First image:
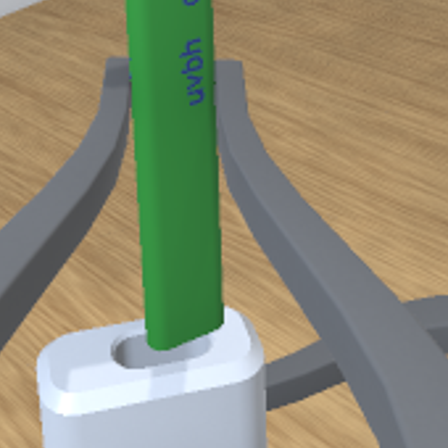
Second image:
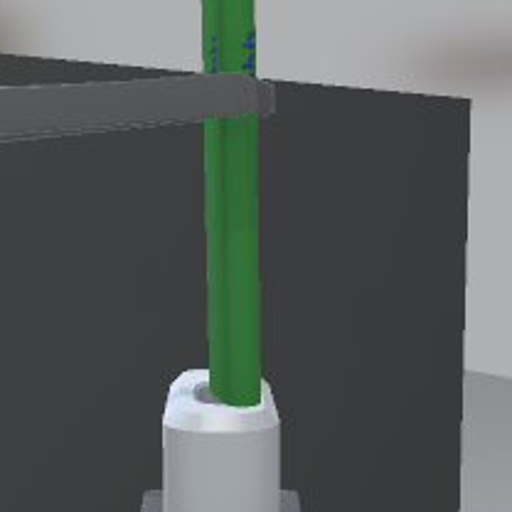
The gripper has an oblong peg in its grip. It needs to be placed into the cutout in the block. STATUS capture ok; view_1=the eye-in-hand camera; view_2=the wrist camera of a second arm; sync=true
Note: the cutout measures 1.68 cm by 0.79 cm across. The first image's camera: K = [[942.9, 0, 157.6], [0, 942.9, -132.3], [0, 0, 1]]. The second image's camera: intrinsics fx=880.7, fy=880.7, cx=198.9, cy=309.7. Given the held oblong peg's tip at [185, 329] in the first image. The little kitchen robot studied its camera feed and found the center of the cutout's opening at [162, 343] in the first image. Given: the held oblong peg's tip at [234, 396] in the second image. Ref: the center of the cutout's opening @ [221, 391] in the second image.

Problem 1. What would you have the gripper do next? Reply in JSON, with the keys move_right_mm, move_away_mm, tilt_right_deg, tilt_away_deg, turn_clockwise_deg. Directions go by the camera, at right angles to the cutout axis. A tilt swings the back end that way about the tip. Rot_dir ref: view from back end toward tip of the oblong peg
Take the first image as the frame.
{"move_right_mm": -4.2, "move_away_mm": -2.9, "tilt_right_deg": 0, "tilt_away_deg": 1, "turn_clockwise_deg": 15}

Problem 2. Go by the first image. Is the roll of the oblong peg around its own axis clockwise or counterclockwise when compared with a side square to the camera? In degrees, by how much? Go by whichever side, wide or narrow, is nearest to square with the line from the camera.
25.7 deg counterclockwise

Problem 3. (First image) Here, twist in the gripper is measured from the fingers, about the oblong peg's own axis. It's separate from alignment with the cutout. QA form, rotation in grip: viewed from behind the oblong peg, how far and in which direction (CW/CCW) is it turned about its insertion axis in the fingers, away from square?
27.7° CCW

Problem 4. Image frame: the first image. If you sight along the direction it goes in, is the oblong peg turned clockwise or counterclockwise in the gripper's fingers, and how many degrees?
Counterclockwise, 27.7 degrees

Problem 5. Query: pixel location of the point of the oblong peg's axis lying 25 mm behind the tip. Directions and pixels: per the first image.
[179, 206]

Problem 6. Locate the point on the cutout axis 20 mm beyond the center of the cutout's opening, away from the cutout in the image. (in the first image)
[156, 243]

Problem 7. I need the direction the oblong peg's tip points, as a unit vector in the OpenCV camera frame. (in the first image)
[0.05, 0.96, 0.27]

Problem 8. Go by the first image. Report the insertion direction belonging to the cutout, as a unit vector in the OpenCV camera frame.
[0.05, 0.97, 0.25]

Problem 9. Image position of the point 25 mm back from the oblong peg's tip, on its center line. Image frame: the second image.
[231, 242]

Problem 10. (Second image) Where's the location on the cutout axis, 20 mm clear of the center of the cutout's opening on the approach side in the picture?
[220, 272]

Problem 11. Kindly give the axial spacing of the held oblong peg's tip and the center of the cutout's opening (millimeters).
0

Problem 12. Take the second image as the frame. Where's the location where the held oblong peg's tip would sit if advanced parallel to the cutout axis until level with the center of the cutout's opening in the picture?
[234, 397]

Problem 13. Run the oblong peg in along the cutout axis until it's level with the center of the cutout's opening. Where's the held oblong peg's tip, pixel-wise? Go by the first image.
[185, 330]
